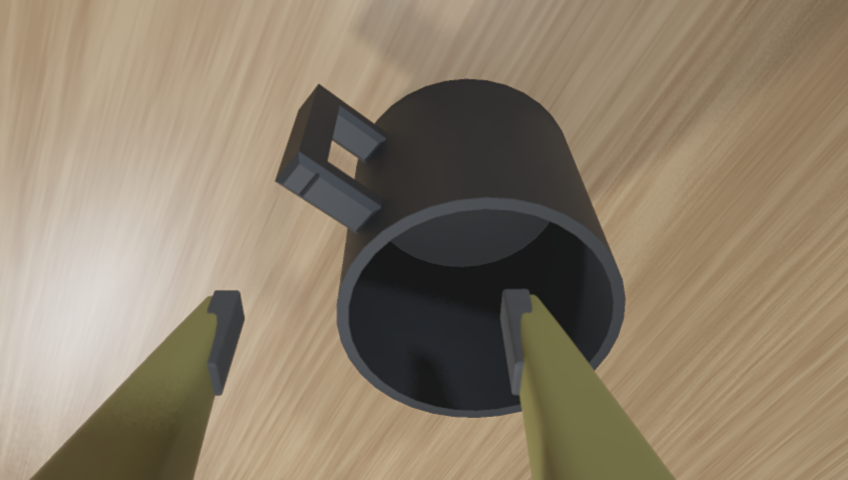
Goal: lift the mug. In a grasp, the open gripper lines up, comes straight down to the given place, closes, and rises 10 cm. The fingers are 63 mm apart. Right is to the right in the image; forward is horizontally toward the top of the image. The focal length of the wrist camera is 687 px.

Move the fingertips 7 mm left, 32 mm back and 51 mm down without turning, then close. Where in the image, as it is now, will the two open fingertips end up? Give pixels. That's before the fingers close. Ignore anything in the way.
[269, 279] and [458, 279]

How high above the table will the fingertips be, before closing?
54 mm

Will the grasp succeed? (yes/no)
yes

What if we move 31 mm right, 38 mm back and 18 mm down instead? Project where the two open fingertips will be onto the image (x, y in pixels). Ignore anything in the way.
[379, 363] and [590, 362]

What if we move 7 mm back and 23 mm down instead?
[262, 269] and [489, 269]

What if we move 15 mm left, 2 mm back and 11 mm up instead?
[168, 340] and [439, 340]

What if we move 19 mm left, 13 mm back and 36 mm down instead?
[209, 259] and [421, 258]

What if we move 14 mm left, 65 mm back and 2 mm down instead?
[231, 469] and [441, 467]

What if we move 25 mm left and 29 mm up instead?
[96, 395] and [399, 394]

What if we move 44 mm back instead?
[266, 425] and [491, 424]

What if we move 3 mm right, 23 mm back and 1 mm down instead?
[267, 368] and [506, 368]
